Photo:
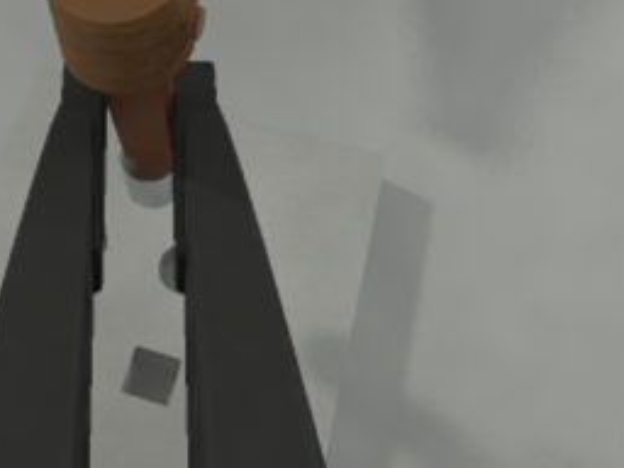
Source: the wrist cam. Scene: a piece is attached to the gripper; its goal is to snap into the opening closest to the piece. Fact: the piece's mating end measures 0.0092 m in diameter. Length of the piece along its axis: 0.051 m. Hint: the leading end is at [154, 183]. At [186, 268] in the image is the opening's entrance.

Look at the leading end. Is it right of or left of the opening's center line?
Left

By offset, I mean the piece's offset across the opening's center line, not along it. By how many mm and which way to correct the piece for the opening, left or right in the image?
5.1 mm right

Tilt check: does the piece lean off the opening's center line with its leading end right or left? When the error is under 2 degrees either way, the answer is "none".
Right

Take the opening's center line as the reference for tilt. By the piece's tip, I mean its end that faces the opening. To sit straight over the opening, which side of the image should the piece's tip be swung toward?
Left

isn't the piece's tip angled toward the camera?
no

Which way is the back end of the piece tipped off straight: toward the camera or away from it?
The back end is tipped toward the camera.

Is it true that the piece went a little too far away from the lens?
Yes

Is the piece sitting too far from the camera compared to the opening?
Yes
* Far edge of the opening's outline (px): [185, 243]
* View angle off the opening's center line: 27 degrees

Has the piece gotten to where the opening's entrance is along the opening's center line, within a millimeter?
No
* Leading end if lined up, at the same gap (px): [187, 194]
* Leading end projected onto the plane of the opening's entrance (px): [156, 258]
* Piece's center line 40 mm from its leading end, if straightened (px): [150, 19]
